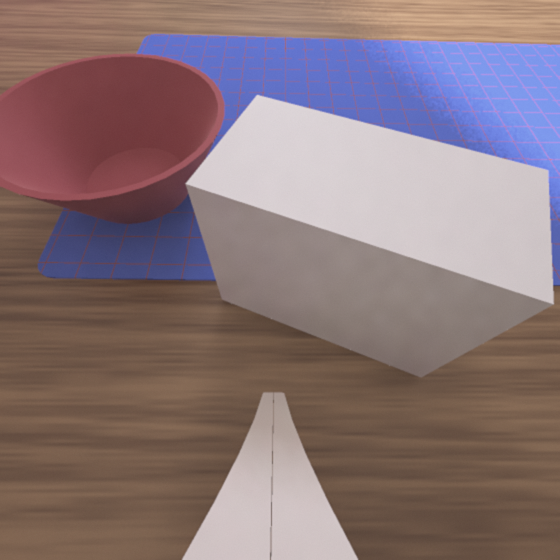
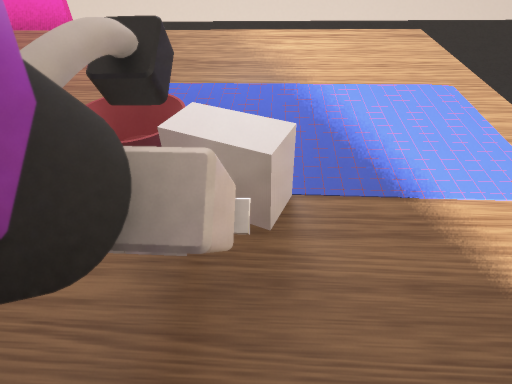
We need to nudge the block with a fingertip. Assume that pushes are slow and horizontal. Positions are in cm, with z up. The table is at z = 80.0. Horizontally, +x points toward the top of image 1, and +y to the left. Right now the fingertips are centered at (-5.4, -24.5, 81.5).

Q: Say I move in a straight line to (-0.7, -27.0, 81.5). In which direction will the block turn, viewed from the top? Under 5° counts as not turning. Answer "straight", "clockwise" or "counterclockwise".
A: straight

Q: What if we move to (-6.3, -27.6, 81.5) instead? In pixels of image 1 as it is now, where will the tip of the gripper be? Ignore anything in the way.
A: (355, 427)
